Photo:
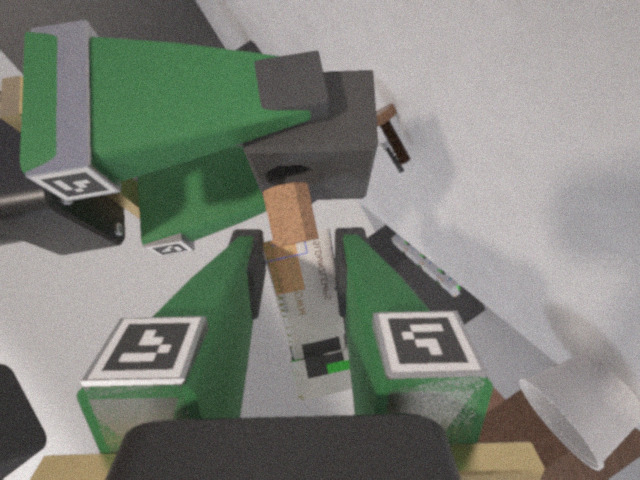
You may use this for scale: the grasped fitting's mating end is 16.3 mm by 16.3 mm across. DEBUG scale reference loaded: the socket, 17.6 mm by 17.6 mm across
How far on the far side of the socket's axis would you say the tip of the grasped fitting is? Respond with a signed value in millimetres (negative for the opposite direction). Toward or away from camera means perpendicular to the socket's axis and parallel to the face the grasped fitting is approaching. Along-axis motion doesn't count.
2.7

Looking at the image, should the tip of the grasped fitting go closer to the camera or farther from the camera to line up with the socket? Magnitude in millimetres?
2.7 mm closer

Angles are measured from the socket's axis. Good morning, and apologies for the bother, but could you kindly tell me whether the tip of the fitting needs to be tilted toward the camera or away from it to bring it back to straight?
Away

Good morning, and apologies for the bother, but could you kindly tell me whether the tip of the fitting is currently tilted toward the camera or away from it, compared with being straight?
Toward
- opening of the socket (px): [292, 177]
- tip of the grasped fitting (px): [285, 188]
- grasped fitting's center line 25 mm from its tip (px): [299, 255]
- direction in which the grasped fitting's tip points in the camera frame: [-0.21, -0.98, 0.05]
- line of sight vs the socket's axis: 64.9°
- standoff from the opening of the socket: 3.3 mm
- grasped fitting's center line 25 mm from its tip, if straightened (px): [285, 254]
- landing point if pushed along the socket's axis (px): [285, 180]
